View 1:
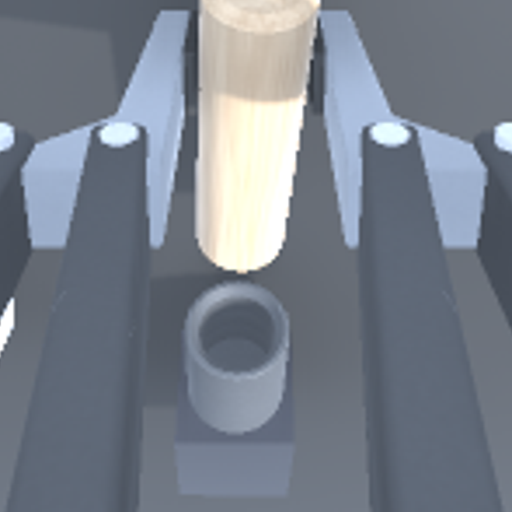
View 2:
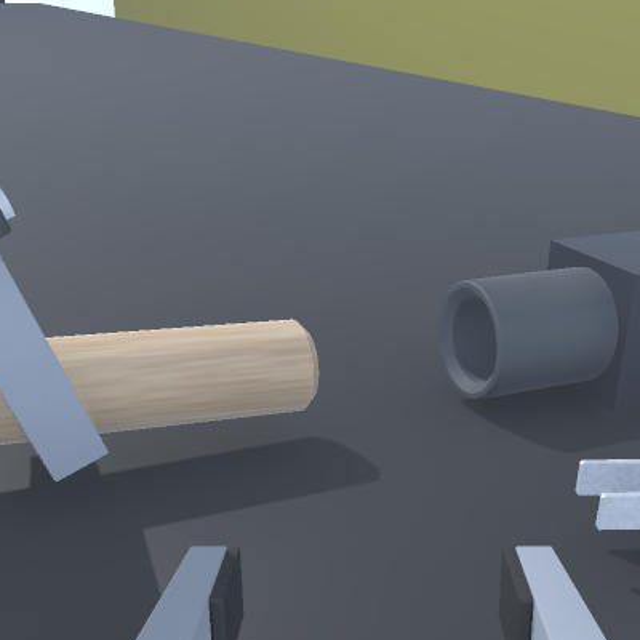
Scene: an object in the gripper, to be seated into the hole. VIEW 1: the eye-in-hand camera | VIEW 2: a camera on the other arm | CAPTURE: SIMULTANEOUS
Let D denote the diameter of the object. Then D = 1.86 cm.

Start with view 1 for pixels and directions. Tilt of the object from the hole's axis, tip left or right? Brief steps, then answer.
Tip at x=239, y=236
50 mm back along its center line: x=252, y=82
If it were straight, that would be at x=244, y=73
The difference has a component of 8.4 px right
At about 5.78 px/mm, that's 8.4 / 5.78 = 1.5 mm
Its back end leans asin(1.5 / 50) = 2° that way, so its tip points left
Answer: left
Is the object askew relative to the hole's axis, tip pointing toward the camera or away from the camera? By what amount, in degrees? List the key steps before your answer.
If it were straight, the object would be seen about 33° from end-on
It's seen about 31° from end-on
Its back end leans 33 - 31 = 2° toward the camera, so its tip points away from the camera
Answer: 2° away
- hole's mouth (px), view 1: x=237, y=327
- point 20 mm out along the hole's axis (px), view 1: x=238, y=285
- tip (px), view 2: x=304, y=364
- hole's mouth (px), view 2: x=467, y=341
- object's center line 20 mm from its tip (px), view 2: x=213, y=373
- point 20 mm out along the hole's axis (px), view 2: x=389, y=352
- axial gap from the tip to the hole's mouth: 40.2 mm
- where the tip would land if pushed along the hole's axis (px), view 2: x=467, y=340
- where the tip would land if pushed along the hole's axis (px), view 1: x=237, y=327
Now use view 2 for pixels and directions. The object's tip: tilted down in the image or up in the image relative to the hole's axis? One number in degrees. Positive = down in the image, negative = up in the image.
+3
